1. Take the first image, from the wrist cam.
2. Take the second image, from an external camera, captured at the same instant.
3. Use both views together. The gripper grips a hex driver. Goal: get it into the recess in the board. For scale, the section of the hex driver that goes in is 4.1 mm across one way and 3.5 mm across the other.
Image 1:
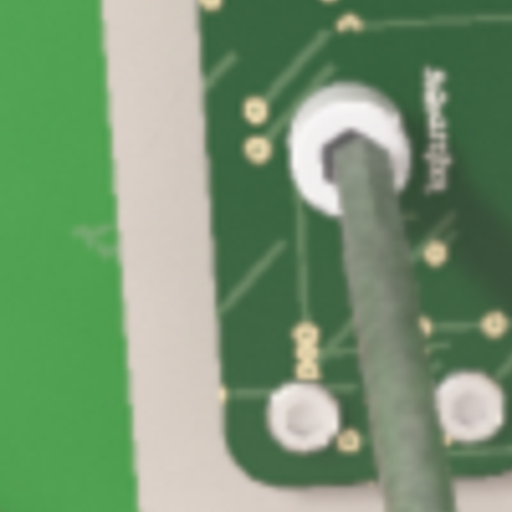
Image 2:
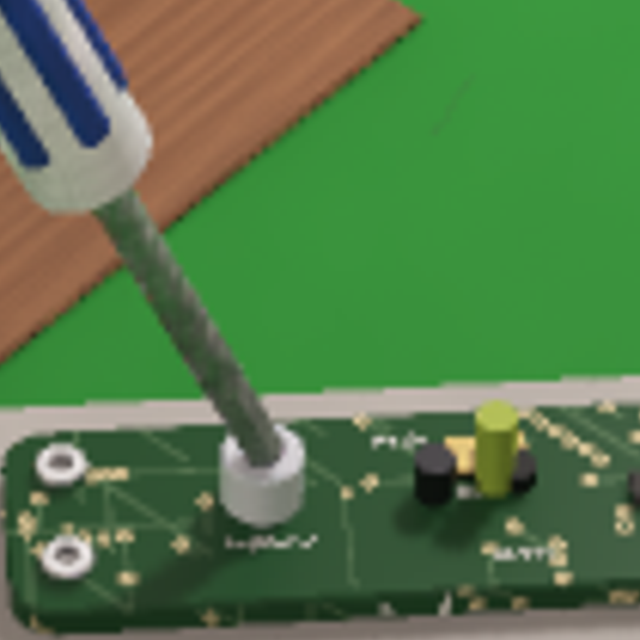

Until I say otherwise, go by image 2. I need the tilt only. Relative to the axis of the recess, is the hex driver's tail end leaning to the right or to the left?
Left
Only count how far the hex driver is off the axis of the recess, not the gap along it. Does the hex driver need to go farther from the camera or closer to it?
Farther from the camera, by 0.6 mm.
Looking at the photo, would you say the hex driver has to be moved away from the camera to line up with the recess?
Yes
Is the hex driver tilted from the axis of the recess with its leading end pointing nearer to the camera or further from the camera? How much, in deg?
Further, 4°
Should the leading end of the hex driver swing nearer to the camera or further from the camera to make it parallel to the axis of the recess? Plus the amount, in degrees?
Nearer, 4°
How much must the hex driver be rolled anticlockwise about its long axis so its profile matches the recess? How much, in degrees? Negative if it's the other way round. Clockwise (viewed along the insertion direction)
1
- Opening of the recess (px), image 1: (351, 161)
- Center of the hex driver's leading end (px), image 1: (361, 160)
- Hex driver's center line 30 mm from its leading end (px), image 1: (410, 452)
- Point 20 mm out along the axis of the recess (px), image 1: (364, 235)
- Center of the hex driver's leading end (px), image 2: (264, 450)
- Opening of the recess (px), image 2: (262, 450)
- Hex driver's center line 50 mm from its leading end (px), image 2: (57, 109)
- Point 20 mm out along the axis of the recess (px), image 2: (263, 298)
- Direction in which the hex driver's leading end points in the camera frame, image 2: [0.36, 0.61, 0.70]
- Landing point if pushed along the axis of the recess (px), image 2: (264, 455)
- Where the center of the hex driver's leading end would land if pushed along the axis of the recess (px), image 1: (360, 158)
